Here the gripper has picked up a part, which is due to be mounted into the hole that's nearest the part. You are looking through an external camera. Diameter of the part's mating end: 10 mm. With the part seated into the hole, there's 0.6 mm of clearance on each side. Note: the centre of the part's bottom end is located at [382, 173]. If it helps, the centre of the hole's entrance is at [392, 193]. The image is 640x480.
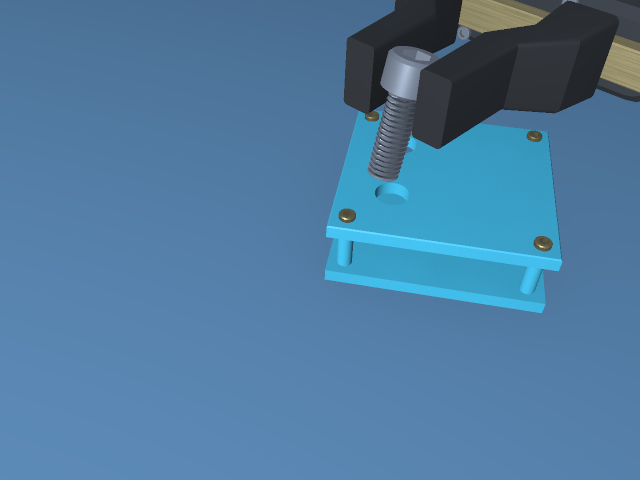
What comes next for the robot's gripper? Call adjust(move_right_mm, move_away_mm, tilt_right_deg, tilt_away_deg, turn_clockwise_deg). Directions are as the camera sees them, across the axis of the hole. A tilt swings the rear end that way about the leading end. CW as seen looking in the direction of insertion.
adjust(3.8, 5.3, -9, -11, 0)
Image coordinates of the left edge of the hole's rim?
[374, 191]
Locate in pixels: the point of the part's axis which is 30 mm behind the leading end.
[409, 80]
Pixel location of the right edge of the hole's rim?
[409, 195]
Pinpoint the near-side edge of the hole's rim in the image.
[391, 204]
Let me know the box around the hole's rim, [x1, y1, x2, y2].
[374, 182, 409, 205]
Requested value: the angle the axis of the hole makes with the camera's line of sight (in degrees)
50.8°
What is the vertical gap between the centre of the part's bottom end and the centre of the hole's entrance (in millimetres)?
12 mm
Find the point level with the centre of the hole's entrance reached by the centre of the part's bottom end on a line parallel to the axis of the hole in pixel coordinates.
[379, 203]
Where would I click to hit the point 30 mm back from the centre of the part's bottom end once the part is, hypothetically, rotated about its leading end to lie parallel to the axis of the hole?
[391, 86]
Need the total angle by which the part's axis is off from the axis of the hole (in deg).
13.8°
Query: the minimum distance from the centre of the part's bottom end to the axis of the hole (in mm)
7 mm
